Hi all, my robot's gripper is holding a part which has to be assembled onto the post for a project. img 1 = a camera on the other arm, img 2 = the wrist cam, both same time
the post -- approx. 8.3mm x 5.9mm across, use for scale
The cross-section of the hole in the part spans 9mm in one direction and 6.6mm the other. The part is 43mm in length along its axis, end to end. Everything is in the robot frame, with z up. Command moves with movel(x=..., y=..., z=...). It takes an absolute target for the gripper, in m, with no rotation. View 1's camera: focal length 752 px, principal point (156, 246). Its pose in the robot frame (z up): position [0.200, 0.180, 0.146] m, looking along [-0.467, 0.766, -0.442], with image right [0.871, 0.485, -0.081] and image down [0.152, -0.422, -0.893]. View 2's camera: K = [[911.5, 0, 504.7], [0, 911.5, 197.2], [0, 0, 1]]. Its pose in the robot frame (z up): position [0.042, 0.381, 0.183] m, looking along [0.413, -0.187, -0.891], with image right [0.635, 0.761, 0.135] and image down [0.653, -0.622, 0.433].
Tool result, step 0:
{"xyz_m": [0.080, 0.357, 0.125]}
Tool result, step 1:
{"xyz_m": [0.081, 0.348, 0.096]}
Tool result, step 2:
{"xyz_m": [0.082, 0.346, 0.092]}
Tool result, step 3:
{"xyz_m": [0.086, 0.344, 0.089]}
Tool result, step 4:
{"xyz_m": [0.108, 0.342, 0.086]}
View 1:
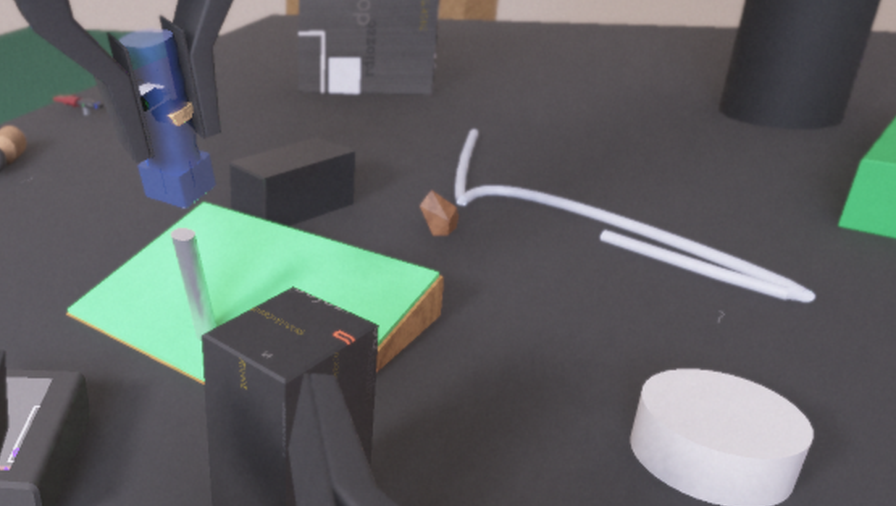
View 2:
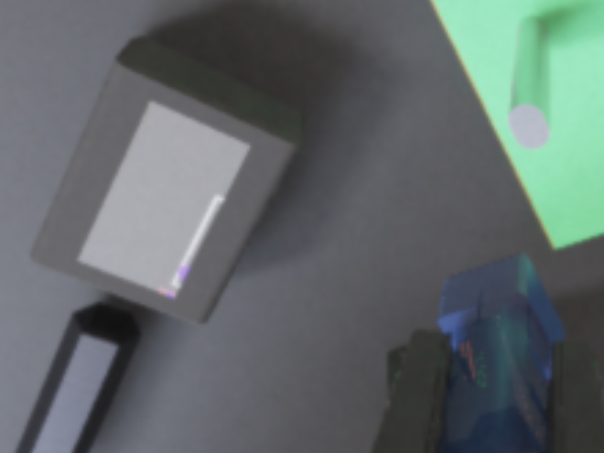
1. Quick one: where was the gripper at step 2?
[0.082, 0.346, 0.092]
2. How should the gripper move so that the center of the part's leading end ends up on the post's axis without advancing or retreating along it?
movel(x=0.097, y=0.355, z=0.088)
